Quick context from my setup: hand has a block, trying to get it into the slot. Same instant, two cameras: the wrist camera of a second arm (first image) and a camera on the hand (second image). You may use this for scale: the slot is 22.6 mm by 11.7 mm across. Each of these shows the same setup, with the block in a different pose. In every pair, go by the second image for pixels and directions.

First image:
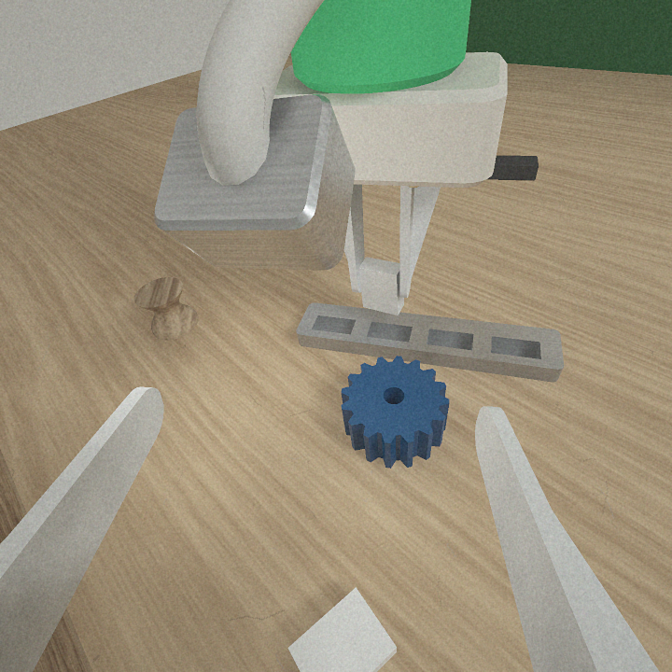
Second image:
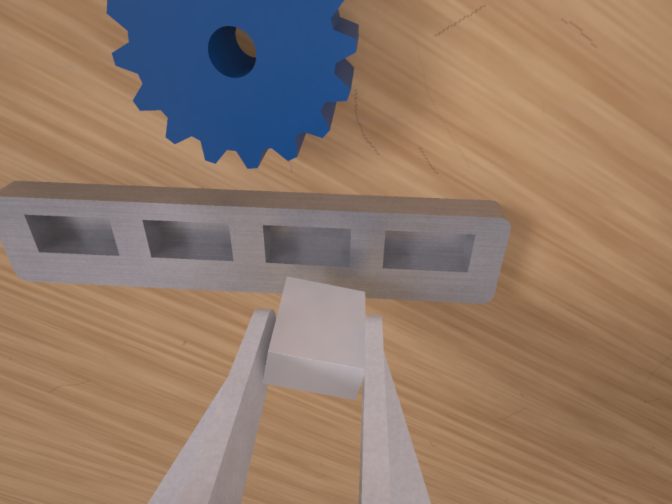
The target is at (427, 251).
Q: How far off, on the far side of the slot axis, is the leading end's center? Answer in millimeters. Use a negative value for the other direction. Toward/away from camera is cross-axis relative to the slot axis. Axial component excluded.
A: 8
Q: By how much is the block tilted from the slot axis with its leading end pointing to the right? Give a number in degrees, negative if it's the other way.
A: -1
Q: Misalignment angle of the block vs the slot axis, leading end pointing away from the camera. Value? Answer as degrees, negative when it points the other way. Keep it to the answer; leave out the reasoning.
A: 2
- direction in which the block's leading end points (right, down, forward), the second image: [0.04, -0.50, 0.87]

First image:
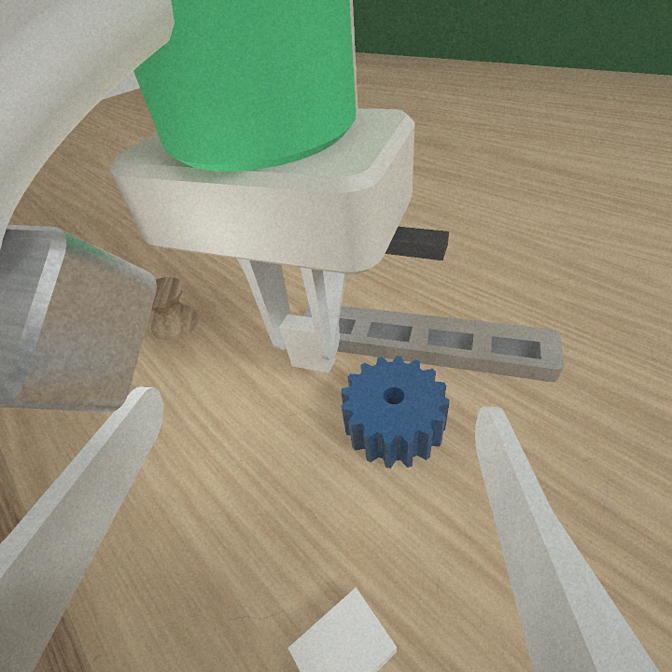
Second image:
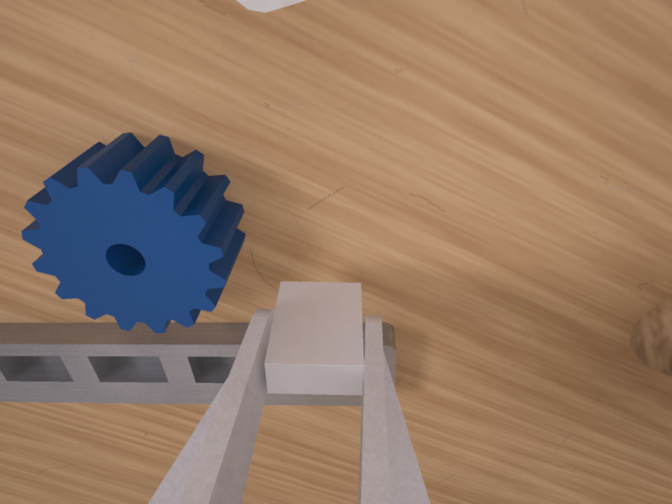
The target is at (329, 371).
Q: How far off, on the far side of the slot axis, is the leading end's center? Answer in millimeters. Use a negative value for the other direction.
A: -32
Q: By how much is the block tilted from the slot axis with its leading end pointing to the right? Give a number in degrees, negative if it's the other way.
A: -2
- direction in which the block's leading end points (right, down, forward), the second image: [0.01, -0.55, 0.83]

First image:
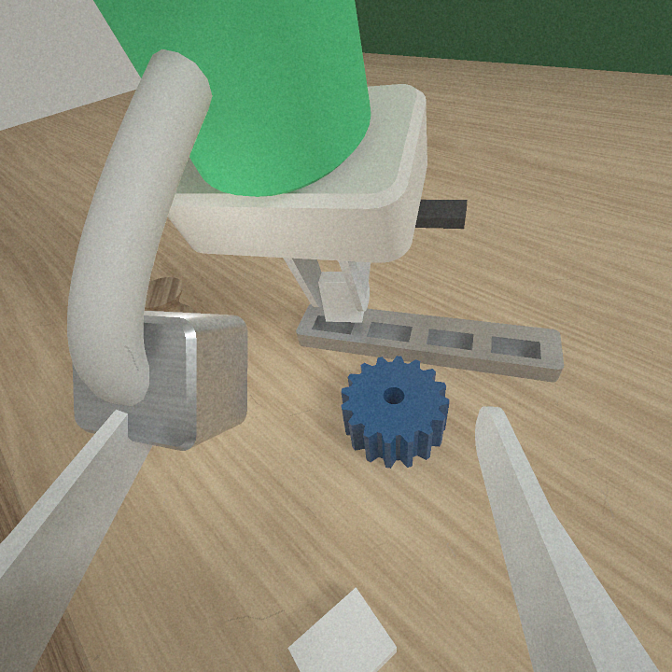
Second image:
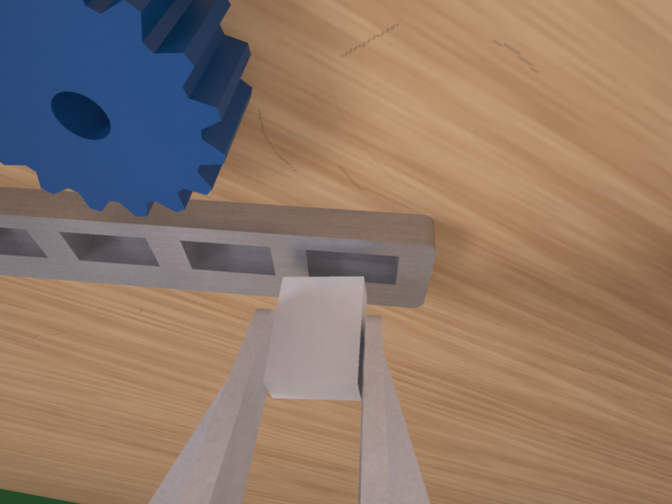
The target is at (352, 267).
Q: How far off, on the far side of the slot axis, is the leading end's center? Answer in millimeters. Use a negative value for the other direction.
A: 3
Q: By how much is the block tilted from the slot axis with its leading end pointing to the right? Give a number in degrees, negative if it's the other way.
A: -1
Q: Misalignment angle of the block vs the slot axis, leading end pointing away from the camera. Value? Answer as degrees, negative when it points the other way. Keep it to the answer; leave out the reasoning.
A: 0
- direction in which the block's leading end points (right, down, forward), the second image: [0.08, -0.76, 0.64]

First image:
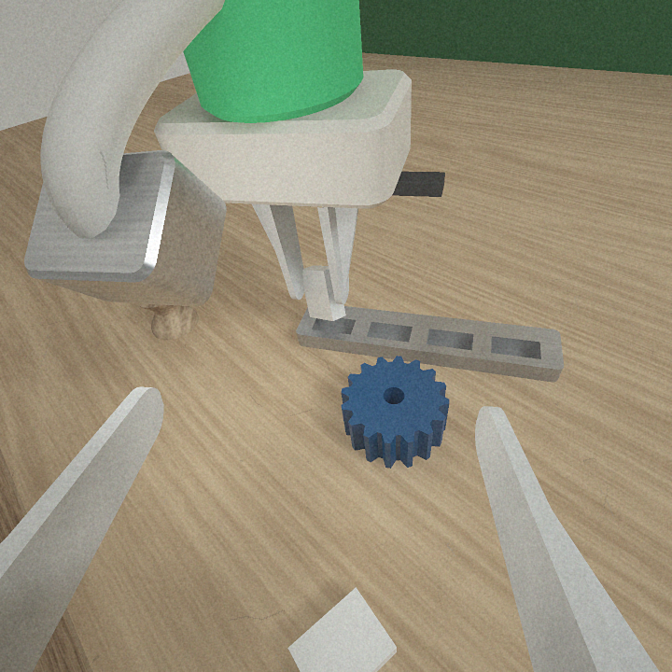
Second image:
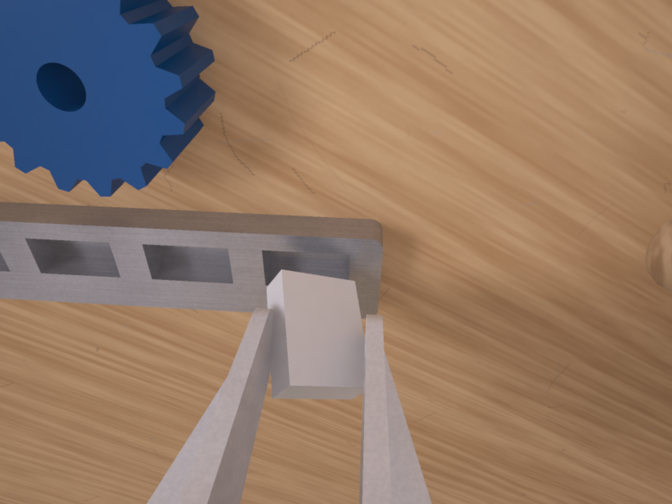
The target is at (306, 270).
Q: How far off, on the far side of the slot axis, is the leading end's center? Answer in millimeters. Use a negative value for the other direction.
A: -2
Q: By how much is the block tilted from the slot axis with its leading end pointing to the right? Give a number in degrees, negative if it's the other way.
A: -15
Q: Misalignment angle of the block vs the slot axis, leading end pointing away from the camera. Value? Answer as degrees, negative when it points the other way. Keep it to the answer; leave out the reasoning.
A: -20
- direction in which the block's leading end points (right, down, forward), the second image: [-0.13, -0.84, 0.53]

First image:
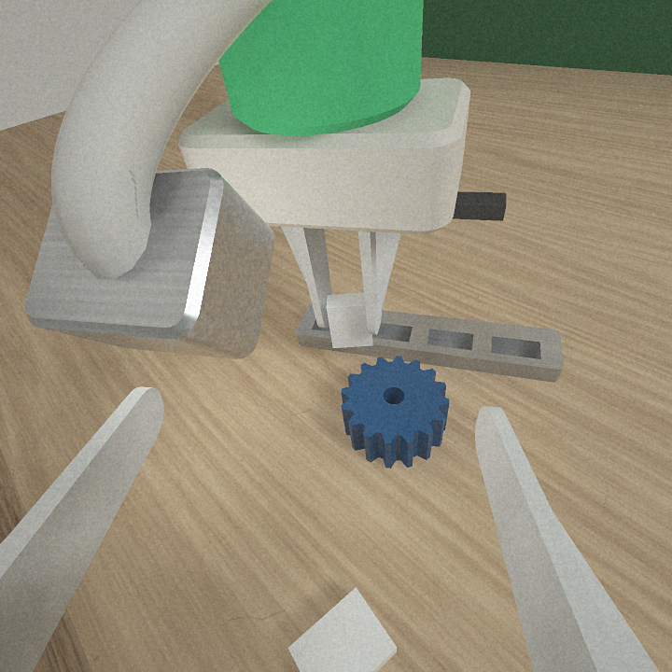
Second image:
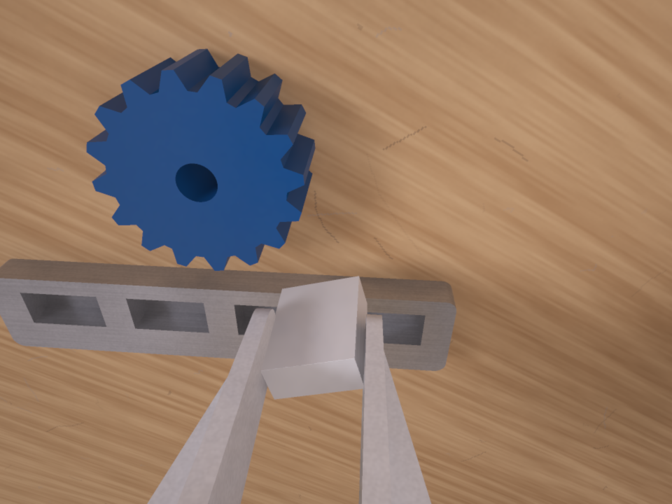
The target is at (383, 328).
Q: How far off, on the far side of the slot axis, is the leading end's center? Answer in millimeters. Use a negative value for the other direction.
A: -17
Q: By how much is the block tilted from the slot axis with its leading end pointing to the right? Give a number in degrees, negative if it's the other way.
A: 0
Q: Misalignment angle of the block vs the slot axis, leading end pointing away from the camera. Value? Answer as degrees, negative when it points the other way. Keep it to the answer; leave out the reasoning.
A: 0
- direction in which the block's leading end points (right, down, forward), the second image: [0.06, -0.55, 0.83]
